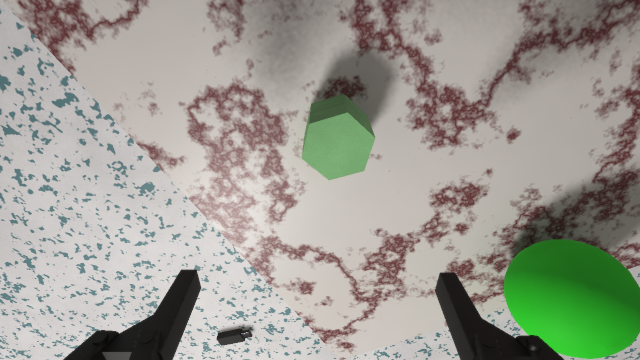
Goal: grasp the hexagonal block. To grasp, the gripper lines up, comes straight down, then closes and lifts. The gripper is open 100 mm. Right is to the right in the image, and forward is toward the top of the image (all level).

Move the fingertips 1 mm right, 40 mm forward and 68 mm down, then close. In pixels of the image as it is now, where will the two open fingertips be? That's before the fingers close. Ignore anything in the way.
(227, 129) and (413, 131)

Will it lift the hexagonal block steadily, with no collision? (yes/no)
yes

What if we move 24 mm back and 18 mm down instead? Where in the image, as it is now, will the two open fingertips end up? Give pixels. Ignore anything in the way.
(219, 285) and (417, 287)

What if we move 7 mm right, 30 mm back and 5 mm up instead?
(223, 334) and (443, 336)
